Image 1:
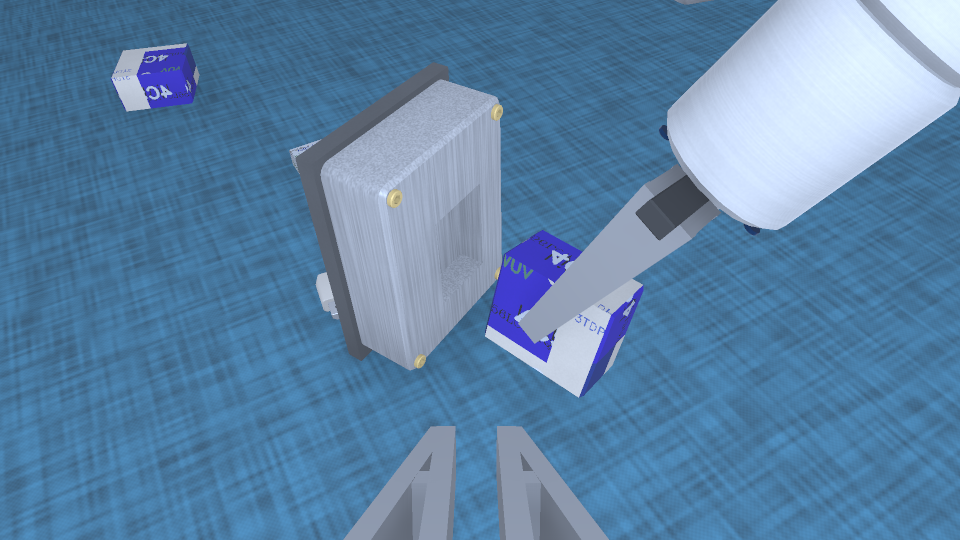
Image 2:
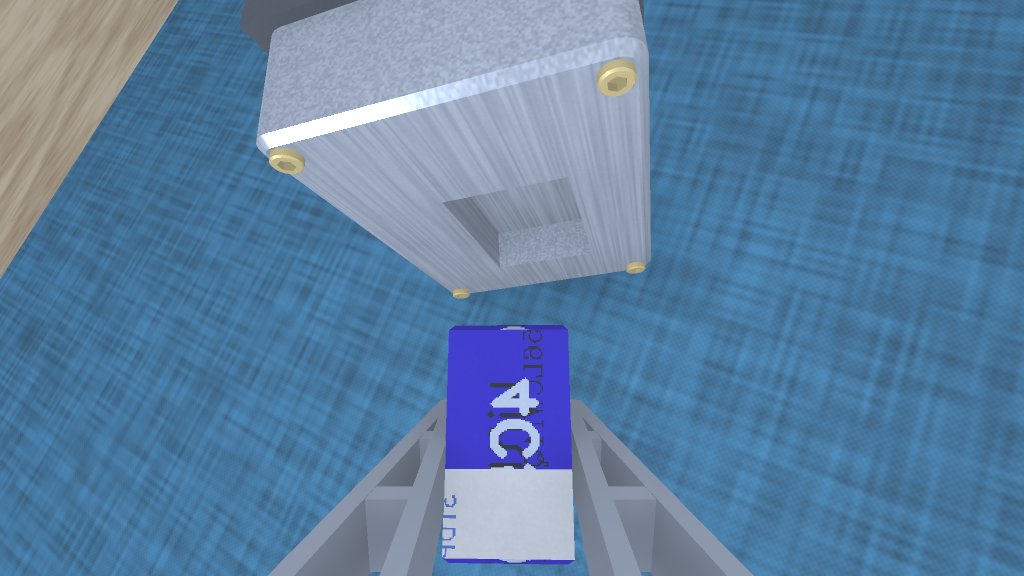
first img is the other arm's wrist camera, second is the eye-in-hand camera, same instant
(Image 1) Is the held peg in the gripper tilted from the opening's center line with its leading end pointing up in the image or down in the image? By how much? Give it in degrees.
6° up
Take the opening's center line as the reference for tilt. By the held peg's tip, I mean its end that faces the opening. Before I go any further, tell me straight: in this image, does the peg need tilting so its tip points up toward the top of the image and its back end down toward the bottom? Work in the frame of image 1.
No
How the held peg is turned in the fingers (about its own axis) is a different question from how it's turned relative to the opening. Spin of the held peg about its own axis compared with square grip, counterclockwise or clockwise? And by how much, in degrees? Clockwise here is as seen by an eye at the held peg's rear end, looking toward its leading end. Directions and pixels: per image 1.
2° counterclockwise
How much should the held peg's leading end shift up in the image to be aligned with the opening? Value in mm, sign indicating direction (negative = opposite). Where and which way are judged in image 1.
5.5
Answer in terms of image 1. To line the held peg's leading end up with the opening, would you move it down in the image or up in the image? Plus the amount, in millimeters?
5.5 mm up
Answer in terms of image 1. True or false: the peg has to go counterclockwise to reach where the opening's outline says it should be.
True.
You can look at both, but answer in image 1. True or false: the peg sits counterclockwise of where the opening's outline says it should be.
False.
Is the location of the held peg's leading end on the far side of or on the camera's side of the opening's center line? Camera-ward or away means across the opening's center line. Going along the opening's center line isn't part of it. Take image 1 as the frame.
camera's side
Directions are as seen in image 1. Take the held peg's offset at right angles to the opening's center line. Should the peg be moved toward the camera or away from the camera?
away from the camera
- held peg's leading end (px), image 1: [511, 282]
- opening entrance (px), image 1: [461, 245]
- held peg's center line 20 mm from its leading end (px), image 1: [552, 306]
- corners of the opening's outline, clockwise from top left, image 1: [435, 224], [479, 183], [482, 263], [443, 304]
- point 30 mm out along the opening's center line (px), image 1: [521, 271]
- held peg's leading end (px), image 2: [511, 336]
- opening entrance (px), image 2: [527, 231]
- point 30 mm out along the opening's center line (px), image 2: [534, 336]
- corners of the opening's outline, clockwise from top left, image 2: [442, 202], [567, 177], [592, 252], [500, 267]
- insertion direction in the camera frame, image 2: [-0.05, -0.95, 0.32]
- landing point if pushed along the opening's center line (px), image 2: [506, 236]
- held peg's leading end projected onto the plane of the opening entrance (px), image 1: [452, 255]
